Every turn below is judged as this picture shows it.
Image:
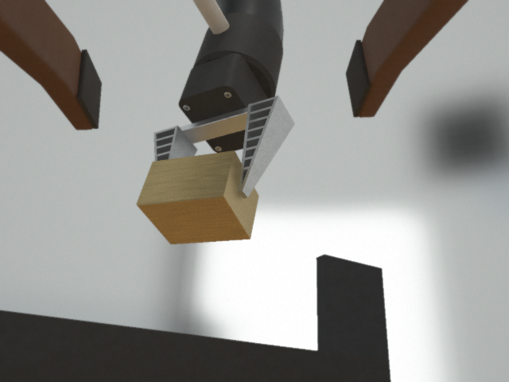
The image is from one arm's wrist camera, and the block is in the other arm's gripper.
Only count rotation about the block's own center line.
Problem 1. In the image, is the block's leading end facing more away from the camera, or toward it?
Toward
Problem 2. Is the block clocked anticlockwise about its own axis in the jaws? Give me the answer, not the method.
No
